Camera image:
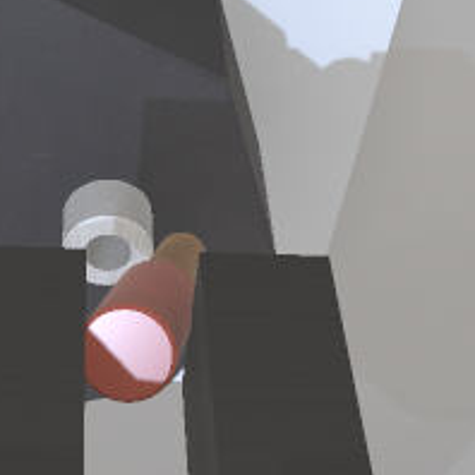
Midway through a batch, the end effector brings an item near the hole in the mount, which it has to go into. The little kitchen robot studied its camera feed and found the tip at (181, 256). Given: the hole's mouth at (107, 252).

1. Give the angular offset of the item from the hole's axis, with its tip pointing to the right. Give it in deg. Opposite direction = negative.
8
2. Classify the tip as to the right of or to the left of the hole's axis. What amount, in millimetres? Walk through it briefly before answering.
Tip at (181, 256), hole at (107, 252)
Gap along the axis ≈ 12.5 mm
Pushed straight in, it lands at (177, 202)
Its miss has a component of 71.5 px to the right
Scale that way ≈ 6.46 px/mm
Offset = 71.5 / 6.46 = 11.1 mm
Answer: right, 11.1 mm
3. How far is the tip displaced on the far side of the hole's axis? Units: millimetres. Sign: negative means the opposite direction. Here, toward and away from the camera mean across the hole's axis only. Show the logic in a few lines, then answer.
Tip at (181, 256), hole at (107, 252)
Gap along the axis ≈ 12.5 mm
Pushed straight in, it lands at (177, 202)
Its miss has a component of 47.4 px nearer to the camera
Scale that way ≈ 5.0 px/mm
Offset = 47.4 / 5.0 = 9.5 mm
Answer: -9.5
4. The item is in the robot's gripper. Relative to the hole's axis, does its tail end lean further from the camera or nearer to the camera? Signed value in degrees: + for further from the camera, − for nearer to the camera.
-31
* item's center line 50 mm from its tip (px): (134, 339)
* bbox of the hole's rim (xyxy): [84, 234, 131, 270]
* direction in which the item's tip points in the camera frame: [0.18, -0.26, 0.95]
